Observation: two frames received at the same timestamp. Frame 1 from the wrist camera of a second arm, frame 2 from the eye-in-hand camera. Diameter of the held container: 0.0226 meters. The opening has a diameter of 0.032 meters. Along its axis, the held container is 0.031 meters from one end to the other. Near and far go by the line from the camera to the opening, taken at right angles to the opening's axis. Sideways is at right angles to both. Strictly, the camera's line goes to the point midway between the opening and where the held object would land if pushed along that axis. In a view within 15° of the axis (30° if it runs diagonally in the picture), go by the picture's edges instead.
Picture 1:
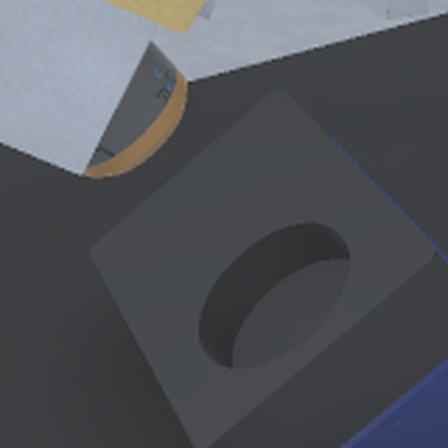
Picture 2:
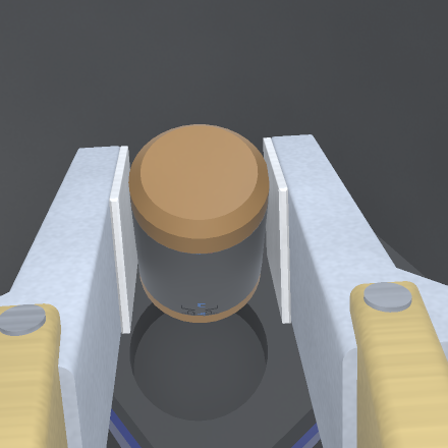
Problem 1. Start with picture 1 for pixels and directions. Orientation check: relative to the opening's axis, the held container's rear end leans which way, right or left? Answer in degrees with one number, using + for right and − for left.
-2
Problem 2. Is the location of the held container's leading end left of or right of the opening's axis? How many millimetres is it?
right, 2.1 mm
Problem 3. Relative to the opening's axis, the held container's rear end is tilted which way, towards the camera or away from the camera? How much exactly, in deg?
away, 3 degrees
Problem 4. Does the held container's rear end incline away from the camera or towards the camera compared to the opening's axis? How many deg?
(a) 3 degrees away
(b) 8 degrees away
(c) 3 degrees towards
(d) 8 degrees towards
a
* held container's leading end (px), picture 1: (139, 131)
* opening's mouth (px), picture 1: (272, 294)
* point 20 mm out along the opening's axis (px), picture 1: (207, 224)
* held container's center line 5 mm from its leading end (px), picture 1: (120, 110)
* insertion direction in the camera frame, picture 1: [0.57, 0.60, 0.56]
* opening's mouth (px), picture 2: (198, 348)
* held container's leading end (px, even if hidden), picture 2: (200, 271)
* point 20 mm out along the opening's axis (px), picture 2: (196, 311)
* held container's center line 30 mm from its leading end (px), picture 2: (199, 174)
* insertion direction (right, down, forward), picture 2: [0.02, 0.65, 0.76]
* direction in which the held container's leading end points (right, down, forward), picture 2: [0.00, 0.69, 0.72]
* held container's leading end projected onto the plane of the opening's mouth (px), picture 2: (203, 356)
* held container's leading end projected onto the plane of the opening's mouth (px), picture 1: (282, 287)
